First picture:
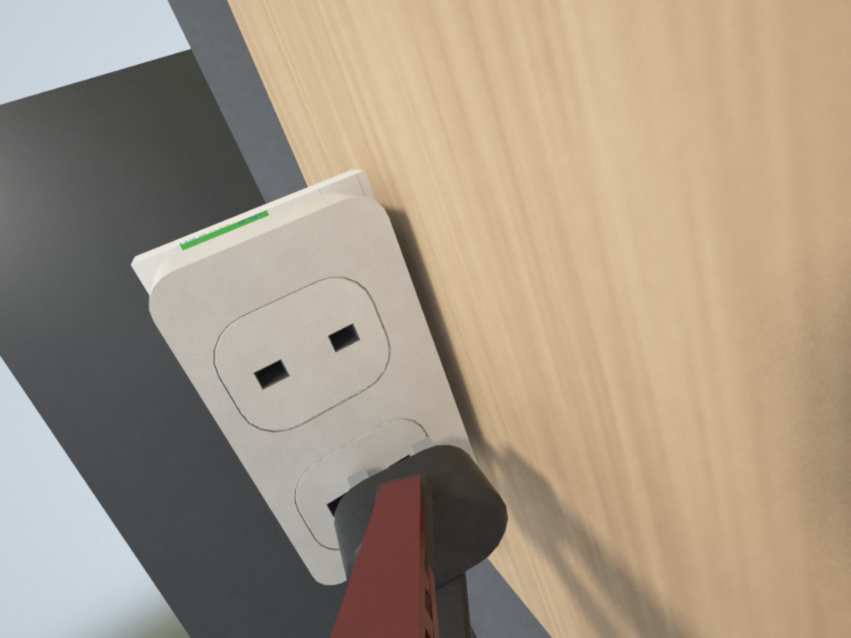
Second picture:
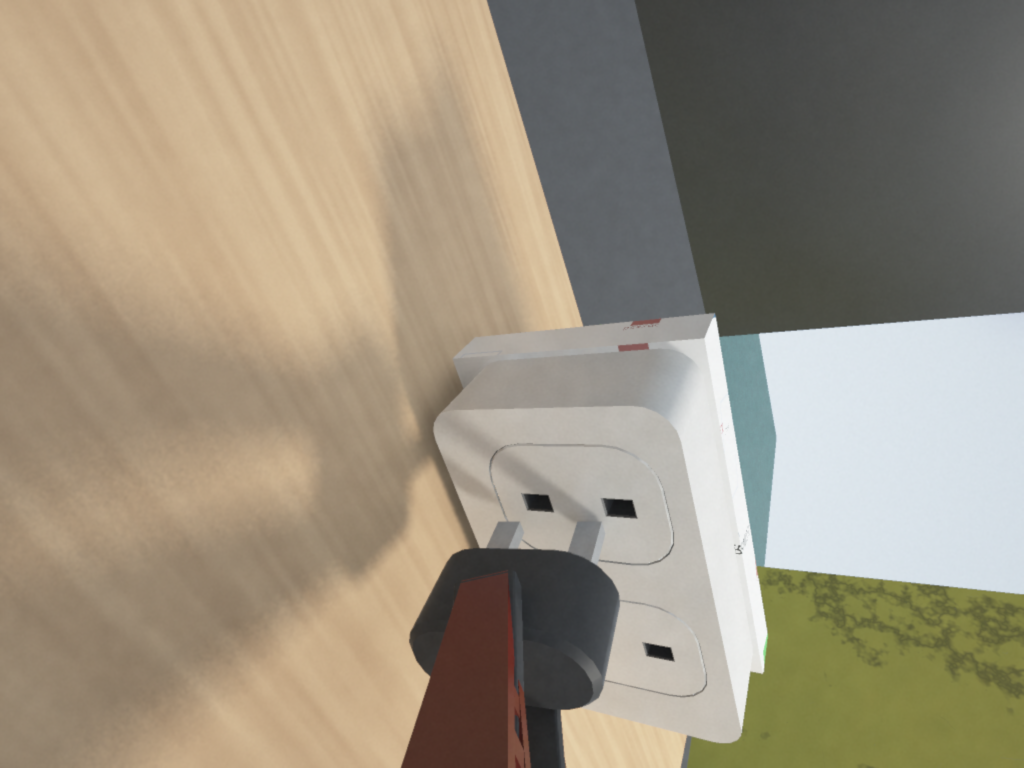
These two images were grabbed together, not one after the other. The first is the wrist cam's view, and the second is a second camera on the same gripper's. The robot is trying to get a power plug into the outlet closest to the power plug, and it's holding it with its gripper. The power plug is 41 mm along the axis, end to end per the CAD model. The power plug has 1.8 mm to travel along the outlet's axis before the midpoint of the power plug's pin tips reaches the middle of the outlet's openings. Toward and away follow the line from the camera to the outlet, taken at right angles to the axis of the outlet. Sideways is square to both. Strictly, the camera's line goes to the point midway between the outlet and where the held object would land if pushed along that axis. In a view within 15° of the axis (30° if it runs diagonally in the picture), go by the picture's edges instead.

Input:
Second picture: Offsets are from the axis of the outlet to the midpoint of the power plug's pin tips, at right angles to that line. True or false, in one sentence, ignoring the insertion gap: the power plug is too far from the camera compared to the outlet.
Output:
True, it is too far from the camera.

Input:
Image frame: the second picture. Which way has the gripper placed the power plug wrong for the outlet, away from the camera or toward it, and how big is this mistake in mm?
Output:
Away from the camera, 9.6 mm.

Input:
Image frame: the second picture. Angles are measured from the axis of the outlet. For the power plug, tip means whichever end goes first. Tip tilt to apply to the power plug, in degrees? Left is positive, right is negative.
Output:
-7°

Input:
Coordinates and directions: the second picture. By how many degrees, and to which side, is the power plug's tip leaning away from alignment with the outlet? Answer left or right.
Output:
7 degrees, left

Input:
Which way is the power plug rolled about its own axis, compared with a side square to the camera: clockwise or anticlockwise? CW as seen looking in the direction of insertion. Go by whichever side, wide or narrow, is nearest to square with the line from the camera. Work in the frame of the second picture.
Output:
Anticlockwise
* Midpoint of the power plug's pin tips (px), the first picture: (390, 460)
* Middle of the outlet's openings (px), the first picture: (372, 484)
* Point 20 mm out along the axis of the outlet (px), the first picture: (395, 523)
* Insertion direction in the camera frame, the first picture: [-0.42, -0.26, 0.87]
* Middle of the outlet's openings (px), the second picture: (576, 505)
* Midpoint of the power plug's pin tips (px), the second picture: (550, 525)
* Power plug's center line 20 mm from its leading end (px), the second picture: (528, 588)
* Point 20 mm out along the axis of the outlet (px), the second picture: (545, 564)
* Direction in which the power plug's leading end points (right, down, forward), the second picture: [0.31, -0.52, 0.79]
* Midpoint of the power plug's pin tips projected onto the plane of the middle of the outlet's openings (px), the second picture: (553, 521)
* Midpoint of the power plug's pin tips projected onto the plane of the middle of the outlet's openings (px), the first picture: (388, 457)
